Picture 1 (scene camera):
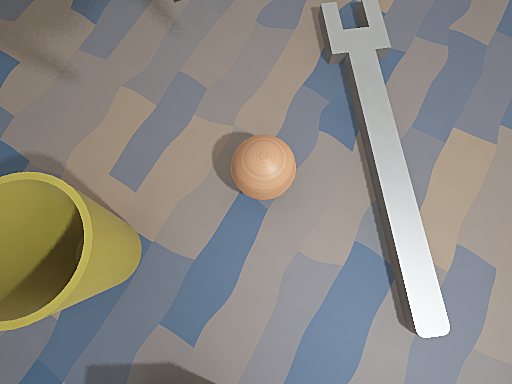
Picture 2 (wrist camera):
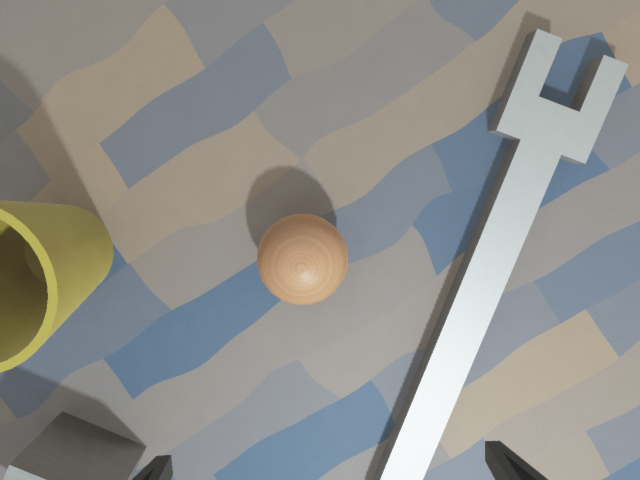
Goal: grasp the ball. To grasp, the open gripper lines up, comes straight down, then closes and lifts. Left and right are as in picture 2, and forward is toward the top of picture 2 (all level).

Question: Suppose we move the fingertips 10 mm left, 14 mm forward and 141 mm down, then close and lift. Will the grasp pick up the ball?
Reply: Yes

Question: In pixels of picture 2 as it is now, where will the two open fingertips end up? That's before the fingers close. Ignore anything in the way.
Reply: (233, 256) and (366, 250)

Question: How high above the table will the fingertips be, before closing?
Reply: 24 mm
